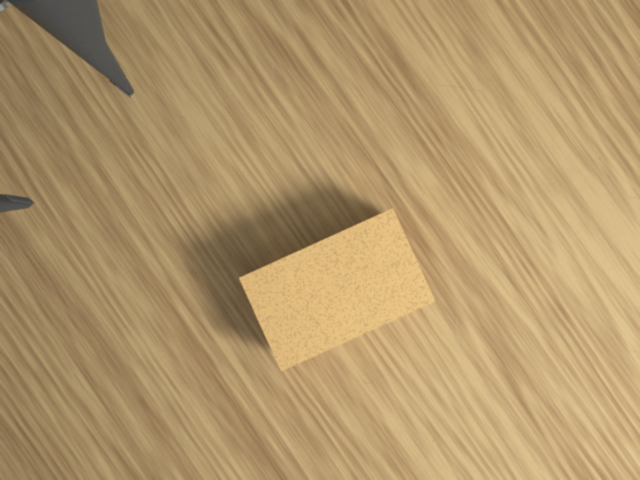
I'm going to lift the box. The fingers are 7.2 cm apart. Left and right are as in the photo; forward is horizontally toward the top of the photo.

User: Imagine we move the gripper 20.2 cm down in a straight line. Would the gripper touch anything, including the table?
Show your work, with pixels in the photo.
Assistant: Path of the gripper's tip: (79, 147) to (192, 192)
Height above the table: 24.1 cm to 3.9 cm
Nothing is in the way.
Answer: No.
